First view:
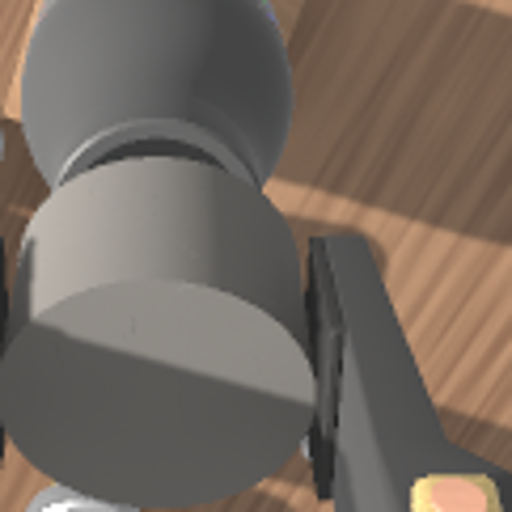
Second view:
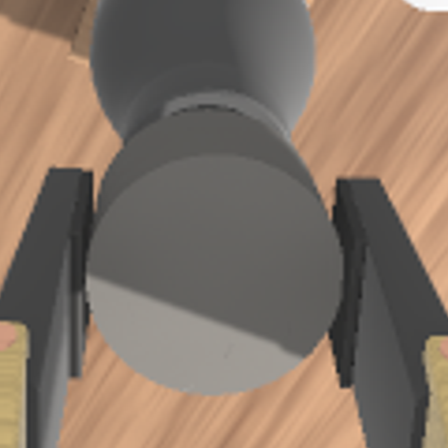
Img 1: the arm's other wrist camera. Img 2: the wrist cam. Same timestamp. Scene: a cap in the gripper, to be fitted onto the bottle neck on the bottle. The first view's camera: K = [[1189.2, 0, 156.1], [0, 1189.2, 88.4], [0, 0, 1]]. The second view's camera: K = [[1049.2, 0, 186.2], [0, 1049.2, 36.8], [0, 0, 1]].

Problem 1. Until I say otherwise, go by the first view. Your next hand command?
Swing the cap's rear end 11.1° towards the camera, pivoting on its leading end. Then slide it straight on.

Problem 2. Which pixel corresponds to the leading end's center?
(159, 270)

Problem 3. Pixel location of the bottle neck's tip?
(157, 220)

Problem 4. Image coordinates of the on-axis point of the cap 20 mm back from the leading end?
(155, 383)

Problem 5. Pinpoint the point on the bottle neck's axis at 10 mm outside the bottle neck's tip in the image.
(157, 254)

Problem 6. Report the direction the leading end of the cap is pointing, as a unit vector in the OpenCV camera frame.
[0.02, -0.53, 0.85]

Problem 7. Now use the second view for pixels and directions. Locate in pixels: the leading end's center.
(207, 216)

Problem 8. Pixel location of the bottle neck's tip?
(207, 169)

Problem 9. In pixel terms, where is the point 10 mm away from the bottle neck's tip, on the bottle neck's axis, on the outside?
(208, 200)

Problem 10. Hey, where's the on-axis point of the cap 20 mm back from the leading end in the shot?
(214, 269)

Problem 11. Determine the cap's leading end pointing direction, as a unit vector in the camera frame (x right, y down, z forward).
[-0.03, -0.21, 0.98]

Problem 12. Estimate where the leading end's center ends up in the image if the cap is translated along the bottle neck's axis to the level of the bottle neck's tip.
(205, 170)

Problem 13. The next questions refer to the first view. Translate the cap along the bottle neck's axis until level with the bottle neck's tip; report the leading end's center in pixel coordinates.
(158, 218)
